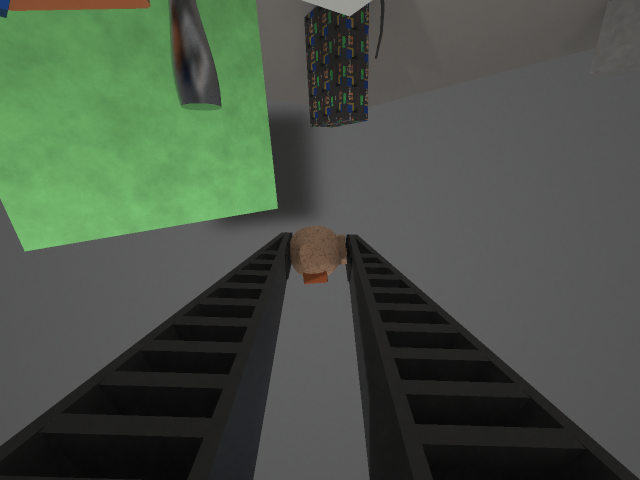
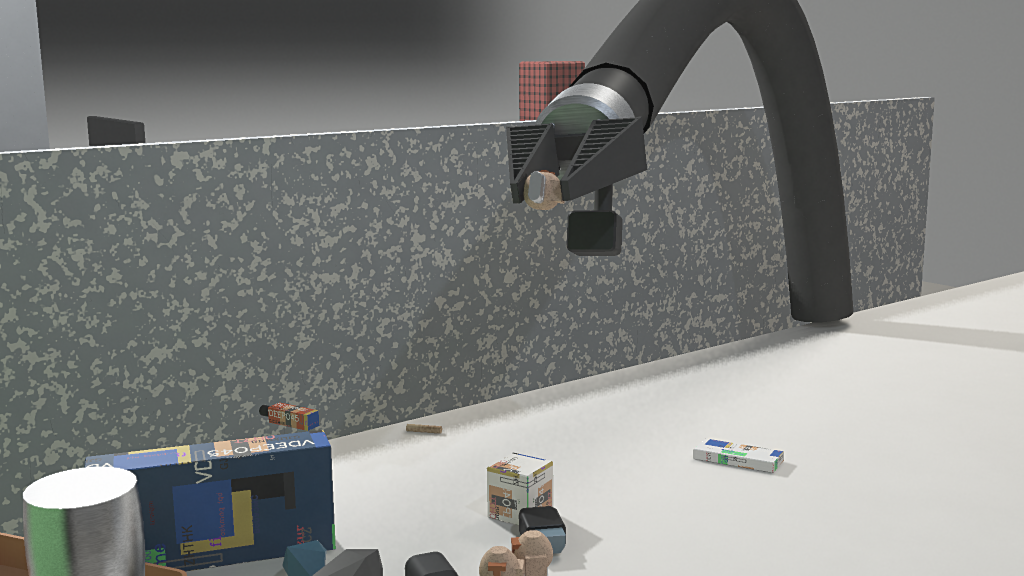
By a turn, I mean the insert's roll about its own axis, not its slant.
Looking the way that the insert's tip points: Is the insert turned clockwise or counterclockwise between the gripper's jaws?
counterclockwise
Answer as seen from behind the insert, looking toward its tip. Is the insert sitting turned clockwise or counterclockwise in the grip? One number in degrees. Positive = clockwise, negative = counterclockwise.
-7
